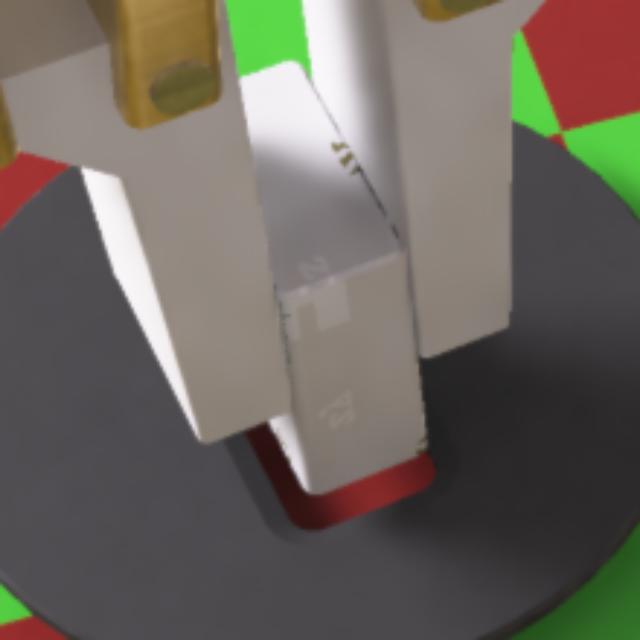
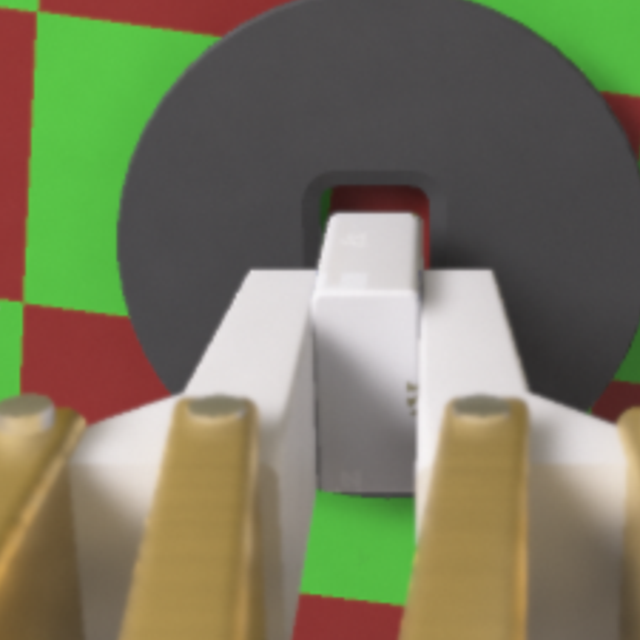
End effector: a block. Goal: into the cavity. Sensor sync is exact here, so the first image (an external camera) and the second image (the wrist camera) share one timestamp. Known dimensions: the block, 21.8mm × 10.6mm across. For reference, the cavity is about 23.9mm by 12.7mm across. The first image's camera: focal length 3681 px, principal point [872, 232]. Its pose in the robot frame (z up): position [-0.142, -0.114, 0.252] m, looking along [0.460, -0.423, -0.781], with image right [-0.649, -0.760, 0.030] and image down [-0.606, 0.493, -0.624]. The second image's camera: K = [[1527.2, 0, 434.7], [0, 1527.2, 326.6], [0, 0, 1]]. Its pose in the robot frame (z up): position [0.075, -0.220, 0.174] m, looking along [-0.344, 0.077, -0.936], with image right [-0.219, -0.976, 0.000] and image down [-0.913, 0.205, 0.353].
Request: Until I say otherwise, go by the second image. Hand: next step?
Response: Move the block 0.9 mm closer to the camera. Then slide it straight in.
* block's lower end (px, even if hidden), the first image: [318, 378]
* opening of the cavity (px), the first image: [314, 397]
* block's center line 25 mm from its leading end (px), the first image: [290, 185]
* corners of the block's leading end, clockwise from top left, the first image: [215, 308], [324, 266], [425, 451], [312, 496]
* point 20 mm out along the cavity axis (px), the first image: [292, 246]
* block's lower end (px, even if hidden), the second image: [377, 303]
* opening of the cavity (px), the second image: [375, 286]
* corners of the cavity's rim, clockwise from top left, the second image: [318, 187], [429, 187], [429, 380], [323, 380]
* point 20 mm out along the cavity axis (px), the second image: [368, 348]
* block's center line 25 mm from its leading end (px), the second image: [367, 389]
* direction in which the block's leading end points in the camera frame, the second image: [0.00, -0.36, 0.93]
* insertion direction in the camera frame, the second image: [0.00, -0.35, 0.94]
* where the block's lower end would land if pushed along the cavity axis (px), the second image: [378, 293]
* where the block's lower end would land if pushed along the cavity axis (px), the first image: [322, 403]

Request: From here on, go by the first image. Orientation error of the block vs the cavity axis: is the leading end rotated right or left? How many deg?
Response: 0°
